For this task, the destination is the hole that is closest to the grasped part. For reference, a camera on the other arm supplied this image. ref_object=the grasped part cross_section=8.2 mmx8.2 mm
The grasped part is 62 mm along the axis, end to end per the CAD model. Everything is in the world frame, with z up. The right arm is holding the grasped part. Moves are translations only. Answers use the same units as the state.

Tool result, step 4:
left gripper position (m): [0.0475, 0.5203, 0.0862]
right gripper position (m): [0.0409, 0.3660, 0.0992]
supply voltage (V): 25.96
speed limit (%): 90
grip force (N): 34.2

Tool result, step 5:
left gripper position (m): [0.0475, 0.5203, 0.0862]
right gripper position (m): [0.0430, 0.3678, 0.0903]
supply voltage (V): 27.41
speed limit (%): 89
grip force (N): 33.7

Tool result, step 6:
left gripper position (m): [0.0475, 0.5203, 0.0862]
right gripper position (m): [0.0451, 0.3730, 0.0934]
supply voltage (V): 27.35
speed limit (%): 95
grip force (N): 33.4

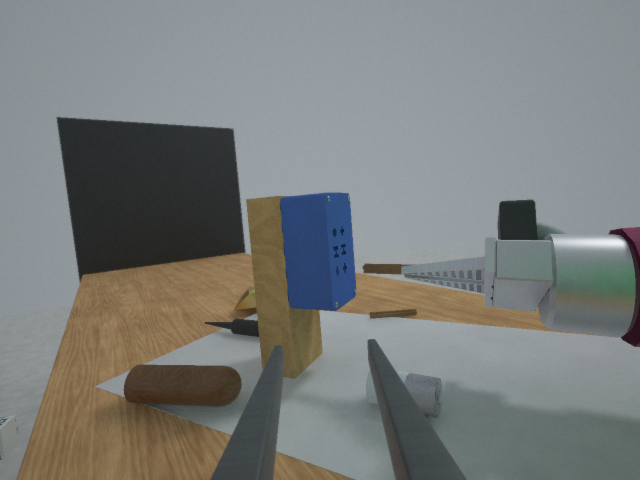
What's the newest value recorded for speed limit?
95%

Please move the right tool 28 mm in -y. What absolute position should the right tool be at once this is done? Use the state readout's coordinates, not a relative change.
[0.0451, 0.3450, 0.0934]
